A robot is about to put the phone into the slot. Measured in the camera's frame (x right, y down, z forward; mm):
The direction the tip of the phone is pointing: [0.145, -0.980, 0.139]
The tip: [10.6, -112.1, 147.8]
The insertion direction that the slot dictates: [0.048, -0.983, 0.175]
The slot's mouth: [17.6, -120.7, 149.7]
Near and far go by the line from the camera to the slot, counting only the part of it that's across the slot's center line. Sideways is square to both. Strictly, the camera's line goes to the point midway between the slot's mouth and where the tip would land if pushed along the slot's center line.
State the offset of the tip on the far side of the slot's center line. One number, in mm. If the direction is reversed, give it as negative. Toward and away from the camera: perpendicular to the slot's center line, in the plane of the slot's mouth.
-1
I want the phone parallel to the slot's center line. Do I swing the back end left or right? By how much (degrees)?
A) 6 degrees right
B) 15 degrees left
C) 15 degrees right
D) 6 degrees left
A
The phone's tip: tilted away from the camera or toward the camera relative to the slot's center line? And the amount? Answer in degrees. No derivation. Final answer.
toward, 2 degrees
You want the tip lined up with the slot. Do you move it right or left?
right
